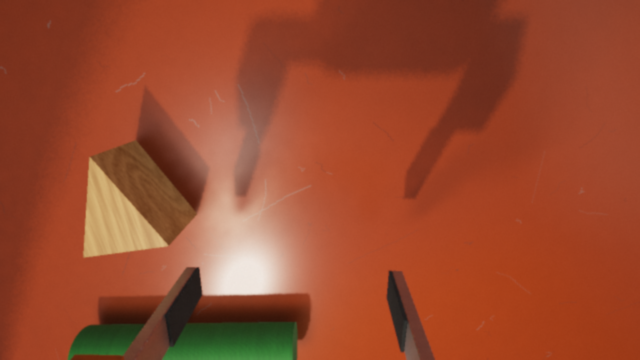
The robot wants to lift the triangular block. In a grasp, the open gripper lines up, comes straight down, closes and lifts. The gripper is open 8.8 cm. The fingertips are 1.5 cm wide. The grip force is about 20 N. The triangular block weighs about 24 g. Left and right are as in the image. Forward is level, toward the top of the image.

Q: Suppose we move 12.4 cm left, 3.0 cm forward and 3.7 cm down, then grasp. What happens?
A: A finger hits the triangular block on the way in.

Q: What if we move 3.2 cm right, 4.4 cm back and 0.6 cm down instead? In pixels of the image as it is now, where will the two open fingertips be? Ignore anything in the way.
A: (273, 344) and (440, 348)

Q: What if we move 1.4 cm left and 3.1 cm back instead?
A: (180, 333) and (355, 337)

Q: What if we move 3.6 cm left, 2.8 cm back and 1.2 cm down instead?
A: (148, 311) and (312, 314)

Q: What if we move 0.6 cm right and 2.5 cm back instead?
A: (218, 324) and (396, 328)
